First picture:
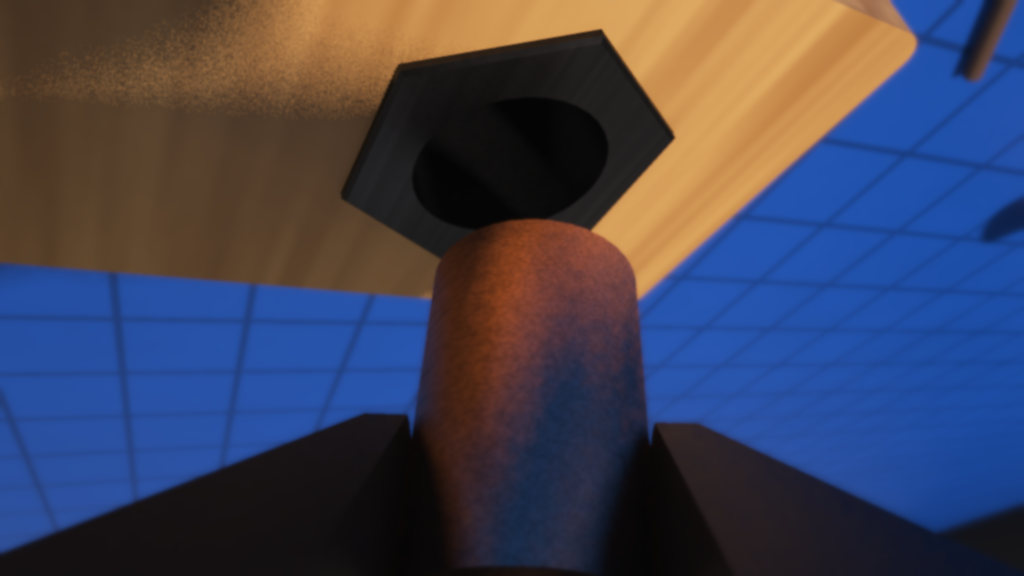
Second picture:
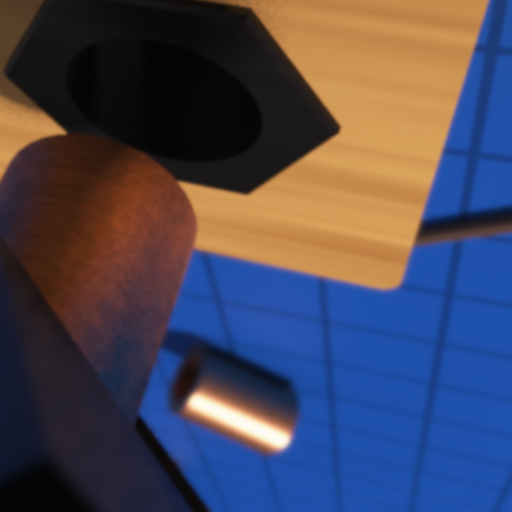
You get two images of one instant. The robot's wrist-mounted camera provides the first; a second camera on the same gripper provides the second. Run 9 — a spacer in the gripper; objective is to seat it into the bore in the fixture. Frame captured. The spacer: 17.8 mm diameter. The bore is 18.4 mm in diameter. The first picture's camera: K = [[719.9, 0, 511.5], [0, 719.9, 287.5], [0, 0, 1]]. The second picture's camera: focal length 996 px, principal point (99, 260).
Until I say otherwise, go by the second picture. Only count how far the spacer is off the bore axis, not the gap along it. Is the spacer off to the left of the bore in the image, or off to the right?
It's off to the left.
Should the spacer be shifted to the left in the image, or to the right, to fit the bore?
It should be shifted to the right.
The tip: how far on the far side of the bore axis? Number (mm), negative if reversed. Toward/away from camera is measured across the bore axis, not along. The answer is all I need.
+1.9
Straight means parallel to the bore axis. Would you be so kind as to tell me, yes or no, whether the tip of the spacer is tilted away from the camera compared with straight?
Yes
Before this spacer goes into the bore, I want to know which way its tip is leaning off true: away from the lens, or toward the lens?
Away from the lens
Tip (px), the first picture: (534, 290)
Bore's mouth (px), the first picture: (511, 171)
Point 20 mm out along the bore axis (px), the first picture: (560, 365)
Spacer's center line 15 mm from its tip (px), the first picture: (529, 445)
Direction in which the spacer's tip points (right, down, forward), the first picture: [0.04, -0.77, 0.64]
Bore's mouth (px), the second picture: (162, 105)
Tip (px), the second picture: (98, 212)
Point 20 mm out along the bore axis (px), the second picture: (95, 301)
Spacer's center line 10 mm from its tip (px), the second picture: (61, 297)
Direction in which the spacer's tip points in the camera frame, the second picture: [0.30, -0.72, 0.63]
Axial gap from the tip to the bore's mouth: 11.3 mm
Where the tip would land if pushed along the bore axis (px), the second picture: (135, 107)
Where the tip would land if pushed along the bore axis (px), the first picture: (510, 191)
